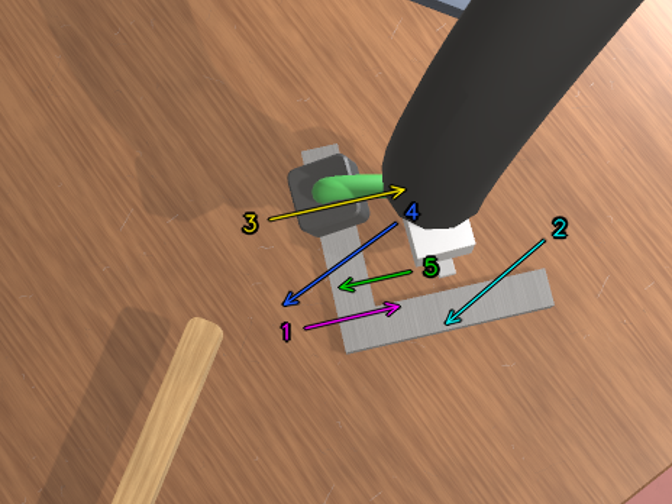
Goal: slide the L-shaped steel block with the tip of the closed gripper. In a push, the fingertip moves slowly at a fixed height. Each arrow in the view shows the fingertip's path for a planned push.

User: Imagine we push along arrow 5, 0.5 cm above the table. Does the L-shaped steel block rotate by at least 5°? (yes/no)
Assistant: no
